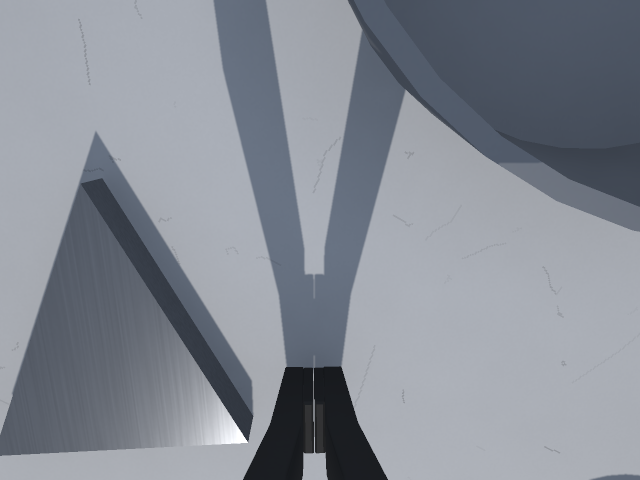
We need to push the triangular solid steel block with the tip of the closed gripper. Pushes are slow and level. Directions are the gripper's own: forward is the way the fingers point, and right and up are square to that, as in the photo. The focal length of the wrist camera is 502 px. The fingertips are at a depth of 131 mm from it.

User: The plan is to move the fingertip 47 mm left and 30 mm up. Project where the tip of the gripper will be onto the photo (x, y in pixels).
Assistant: (118, 281)

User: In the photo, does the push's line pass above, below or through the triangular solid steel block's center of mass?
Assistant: Above it

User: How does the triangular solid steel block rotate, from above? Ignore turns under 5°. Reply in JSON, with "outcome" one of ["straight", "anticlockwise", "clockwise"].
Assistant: {"outcome": "anticlockwise"}
